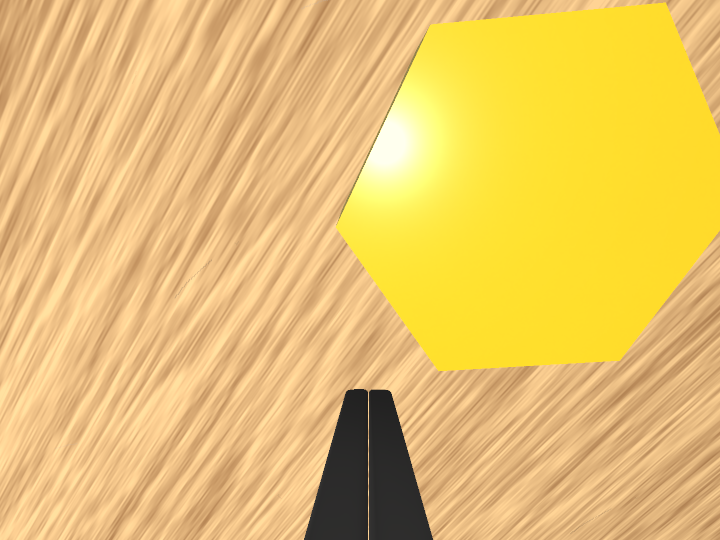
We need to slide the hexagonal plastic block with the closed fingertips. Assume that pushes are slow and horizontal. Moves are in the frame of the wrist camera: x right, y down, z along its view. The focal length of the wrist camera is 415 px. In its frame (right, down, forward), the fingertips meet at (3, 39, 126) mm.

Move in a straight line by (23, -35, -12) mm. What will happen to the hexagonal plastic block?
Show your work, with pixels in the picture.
The push goes from (368, 397) to (452, 285).
In the picture, it goes mostly up.
The center of mass is at (517, 203). Projected to the push's height, it's at (511, 201).
The push's line passes through the center of mass.
Pushing up, through the center of mass, slides it with almost no turn.
Answer: It slides along with almost no turn.
